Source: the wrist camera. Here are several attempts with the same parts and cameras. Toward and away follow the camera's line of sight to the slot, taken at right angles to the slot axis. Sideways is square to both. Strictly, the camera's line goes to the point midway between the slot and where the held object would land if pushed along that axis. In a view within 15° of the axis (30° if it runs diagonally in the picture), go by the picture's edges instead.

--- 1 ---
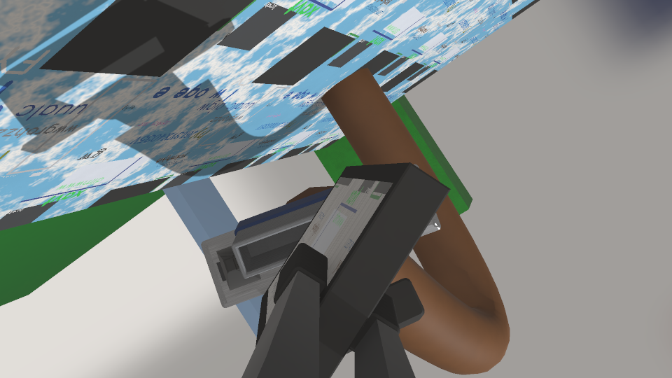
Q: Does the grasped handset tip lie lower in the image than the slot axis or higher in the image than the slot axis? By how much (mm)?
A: lower, 0.2 mm
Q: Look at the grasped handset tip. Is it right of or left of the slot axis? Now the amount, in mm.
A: 0.0 mm
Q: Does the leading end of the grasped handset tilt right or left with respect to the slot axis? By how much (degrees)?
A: left, 1 deg
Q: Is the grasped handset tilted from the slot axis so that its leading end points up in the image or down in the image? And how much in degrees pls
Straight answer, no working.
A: down, 6 deg
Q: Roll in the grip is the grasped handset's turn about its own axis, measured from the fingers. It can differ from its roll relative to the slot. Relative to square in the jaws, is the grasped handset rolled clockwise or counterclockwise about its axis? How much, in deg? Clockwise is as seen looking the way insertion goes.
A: 0 deg
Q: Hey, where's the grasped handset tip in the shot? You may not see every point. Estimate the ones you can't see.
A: (314,238)
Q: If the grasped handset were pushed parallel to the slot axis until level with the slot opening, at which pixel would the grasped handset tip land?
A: (314,234)
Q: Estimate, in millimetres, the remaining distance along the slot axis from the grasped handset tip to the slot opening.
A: Can't tell exactly from nearly end-on: probably 0 to 14 mm. A look from the side would settle it.

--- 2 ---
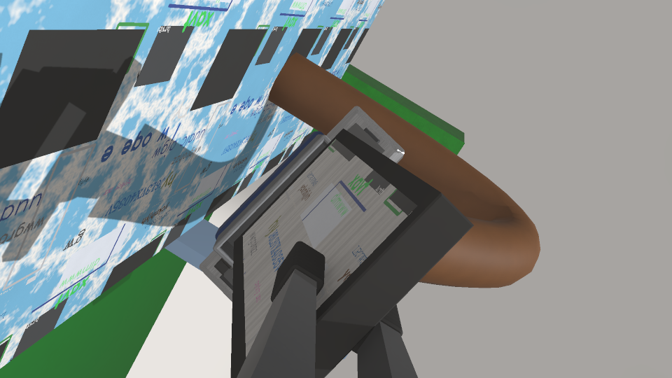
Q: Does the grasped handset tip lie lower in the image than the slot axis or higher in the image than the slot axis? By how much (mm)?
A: higher, 6.1 mm
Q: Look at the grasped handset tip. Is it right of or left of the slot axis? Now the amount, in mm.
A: right, 6.5 mm
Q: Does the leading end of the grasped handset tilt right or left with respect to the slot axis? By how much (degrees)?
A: left, 2 deg
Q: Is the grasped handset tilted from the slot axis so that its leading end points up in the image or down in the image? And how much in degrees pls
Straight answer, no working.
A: up, 6 deg
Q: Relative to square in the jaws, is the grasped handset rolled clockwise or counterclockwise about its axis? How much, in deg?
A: clockwise, 11 deg
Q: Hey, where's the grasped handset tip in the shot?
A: (297,193)
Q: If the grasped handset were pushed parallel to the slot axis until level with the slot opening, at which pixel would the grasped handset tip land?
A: (295,189)
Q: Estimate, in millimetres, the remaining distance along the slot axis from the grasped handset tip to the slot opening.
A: Can't tell exactly from nearly end-on: probably 0 to 24 mm. A look from the side would settle it.

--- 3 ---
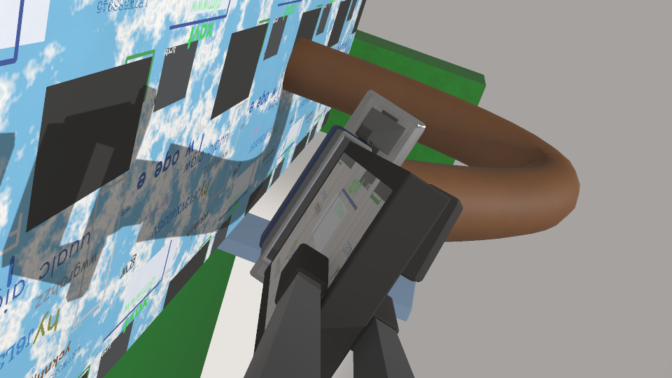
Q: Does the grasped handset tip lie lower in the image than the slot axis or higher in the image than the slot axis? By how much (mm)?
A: 0.0 mm
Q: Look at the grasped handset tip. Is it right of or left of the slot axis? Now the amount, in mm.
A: 0.0 mm
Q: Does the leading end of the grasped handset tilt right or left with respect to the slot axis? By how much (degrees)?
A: 0 deg
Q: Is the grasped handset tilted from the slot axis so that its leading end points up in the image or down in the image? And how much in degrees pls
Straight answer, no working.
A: 0 deg
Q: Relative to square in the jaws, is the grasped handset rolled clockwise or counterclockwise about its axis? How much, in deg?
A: 0 deg
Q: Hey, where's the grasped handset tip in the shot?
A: (318,213)
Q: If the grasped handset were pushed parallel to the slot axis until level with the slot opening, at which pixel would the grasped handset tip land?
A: (315,204)
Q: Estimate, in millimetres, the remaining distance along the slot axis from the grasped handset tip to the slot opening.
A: Can't tell exactly from nearly end-on: probably 0 to 30 mm. A look from the side would settle it.

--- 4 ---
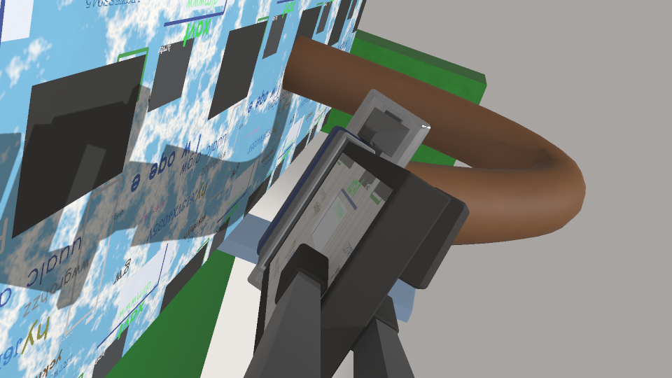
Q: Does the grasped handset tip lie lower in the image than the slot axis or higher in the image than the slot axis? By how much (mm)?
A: 0.0 mm
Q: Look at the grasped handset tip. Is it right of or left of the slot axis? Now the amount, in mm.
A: 0.0 mm
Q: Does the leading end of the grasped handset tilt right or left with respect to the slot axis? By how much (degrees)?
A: 0 deg
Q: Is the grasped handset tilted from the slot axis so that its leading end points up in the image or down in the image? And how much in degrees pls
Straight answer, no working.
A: 0 deg
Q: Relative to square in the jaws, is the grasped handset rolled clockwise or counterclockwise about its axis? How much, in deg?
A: 0 deg
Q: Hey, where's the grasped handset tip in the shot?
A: (316,213)
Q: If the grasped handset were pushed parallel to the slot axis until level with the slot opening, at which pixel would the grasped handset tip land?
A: (315,210)
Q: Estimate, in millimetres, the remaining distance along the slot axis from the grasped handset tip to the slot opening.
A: Can't tell exactly from nearly end-on: probably 0 to 14 mm. A look from the side would settle it.

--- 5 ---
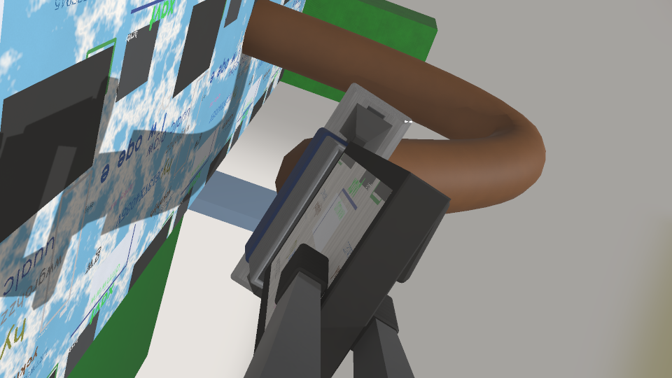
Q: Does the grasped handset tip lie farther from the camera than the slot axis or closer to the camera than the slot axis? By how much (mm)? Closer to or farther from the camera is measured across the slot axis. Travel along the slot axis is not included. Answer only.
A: closer, 4.0 mm
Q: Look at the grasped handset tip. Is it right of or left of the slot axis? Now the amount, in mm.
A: right, 5.4 mm
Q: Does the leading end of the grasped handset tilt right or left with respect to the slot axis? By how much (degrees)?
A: right, 2 deg
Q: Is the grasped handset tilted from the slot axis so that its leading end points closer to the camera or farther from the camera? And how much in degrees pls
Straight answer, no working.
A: farther, 7 deg
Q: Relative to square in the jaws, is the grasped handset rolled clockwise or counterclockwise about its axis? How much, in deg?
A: 0 deg
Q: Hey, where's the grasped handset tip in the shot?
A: (318,213)
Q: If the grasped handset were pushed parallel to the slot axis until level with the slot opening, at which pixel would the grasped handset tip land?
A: (316,209)
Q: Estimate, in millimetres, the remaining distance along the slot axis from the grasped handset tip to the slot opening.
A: 5.9 mm

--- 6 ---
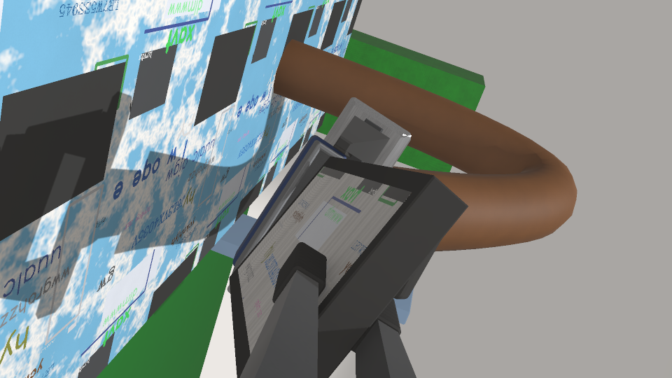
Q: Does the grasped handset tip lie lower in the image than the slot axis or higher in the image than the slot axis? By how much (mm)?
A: higher, 0.2 mm
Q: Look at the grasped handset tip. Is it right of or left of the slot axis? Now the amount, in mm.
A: right, 0.2 mm
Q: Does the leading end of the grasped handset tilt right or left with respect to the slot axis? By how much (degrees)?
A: left, 6 deg
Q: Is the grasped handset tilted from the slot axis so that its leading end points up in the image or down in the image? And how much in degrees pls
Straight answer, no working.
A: down, 2 deg
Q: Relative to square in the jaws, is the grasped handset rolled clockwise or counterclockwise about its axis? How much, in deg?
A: clockwise, 7 deg
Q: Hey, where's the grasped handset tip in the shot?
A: (289,224)
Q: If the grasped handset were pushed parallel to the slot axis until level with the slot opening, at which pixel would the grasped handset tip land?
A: (289,221)
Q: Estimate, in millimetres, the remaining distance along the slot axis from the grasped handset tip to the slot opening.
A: Can't tell exactly from nearly end-on: probably 0 to 12 mm. A look from the side would settle it.

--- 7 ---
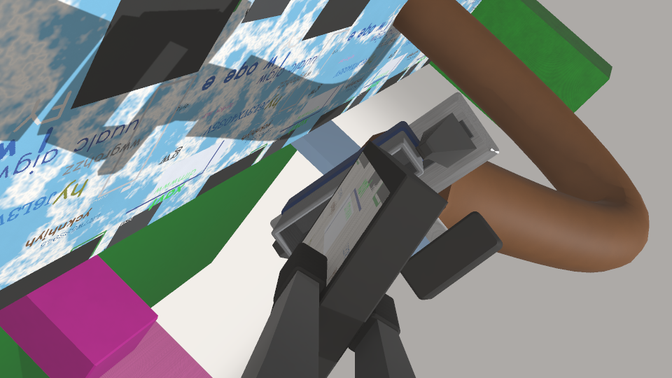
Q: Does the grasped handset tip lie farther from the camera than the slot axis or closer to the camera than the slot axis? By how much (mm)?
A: farther, 2.7 mm
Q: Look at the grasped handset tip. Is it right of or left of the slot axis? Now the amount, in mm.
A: left, 2.4 mm
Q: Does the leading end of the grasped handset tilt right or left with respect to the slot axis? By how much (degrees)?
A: left, 4 deg
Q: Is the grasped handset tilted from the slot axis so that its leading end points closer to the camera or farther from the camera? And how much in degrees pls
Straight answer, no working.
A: farther, 9 deg
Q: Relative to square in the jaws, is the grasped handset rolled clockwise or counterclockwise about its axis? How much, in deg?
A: 0 deg
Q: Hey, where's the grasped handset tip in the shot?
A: (336,212)
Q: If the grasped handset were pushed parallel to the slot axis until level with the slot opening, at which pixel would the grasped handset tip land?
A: (338,207)
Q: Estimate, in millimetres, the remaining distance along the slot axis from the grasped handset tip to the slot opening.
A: 7.0 mm

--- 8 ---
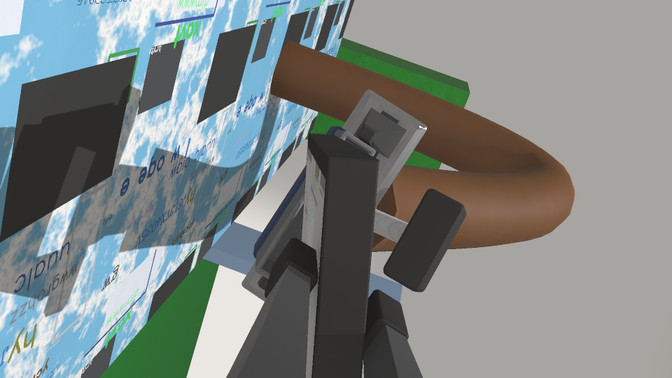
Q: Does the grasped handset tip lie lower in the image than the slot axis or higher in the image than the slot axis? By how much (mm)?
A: lower, 0.1 mm
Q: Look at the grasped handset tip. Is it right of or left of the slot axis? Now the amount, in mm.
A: right, 0.1 mm
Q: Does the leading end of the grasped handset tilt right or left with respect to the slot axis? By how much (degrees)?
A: right, 2 deg
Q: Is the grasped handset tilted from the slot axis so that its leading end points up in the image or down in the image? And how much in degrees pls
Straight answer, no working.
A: up, 1 deg
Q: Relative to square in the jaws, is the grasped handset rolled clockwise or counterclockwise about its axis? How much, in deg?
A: counterclockwise, 29 deg
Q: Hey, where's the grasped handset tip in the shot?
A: (315,211)
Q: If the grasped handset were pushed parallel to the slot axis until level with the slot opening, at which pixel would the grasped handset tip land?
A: (315,211)
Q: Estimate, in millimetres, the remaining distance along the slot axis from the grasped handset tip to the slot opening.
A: Can't tell exactly from nearly end-on: probably 0 to 8 mm. A look from the side would settle it.
